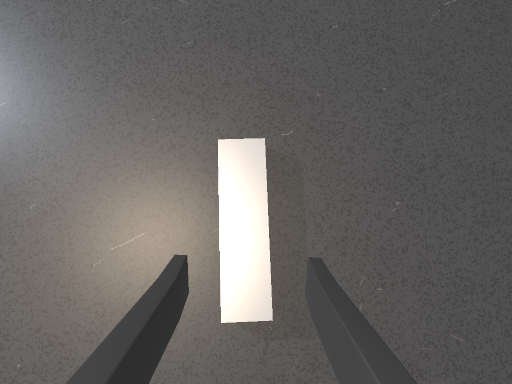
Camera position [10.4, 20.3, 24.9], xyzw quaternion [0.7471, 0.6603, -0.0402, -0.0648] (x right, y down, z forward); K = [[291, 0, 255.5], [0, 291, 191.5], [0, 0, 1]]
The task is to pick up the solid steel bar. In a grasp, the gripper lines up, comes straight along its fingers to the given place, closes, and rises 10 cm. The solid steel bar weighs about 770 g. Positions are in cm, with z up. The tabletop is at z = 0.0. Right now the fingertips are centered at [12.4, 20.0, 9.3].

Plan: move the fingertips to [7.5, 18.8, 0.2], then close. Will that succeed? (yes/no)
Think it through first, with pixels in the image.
Open fingertips: [191, 203] and [263, 204]
Their height above the table: 0.2 cm
Way in: a finger hits the solid steel bar at [268, 227].
Answer: no
